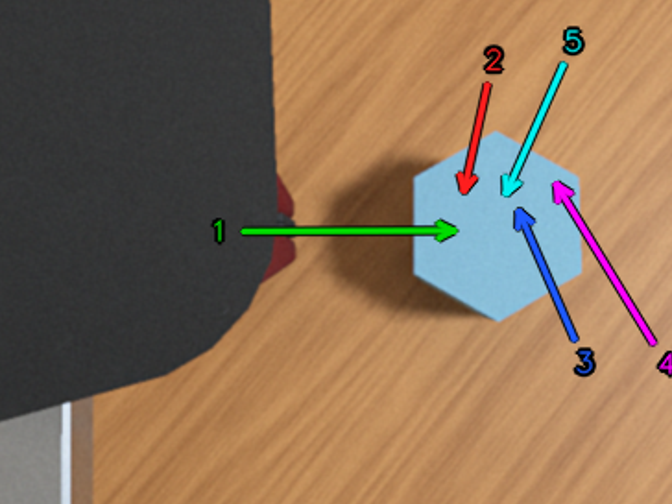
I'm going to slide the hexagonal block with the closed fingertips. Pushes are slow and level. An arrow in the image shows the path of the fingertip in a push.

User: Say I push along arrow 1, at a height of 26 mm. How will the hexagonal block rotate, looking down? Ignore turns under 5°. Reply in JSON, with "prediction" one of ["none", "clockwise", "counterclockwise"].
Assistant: {"prediction": "none"}
